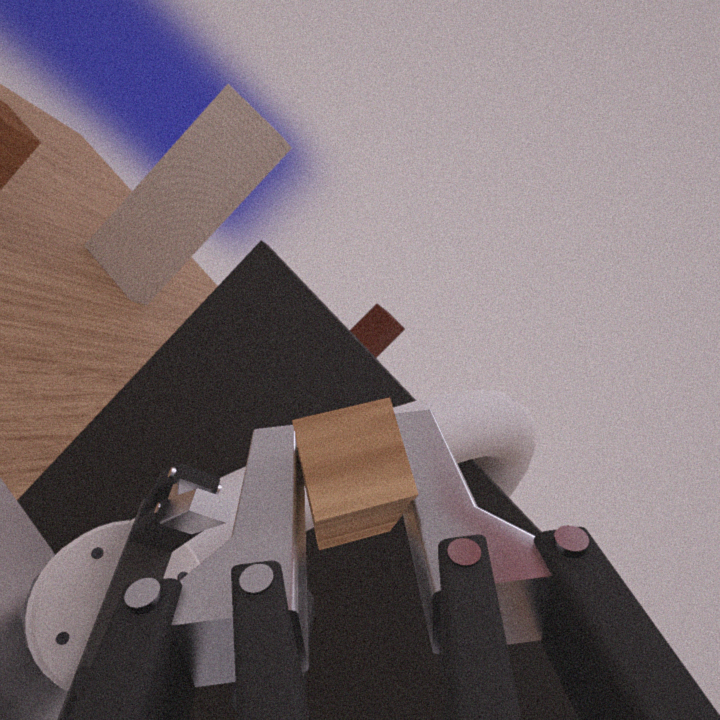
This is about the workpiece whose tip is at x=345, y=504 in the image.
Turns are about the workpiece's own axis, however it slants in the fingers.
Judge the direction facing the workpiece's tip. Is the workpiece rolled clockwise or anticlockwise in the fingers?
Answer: clockwise
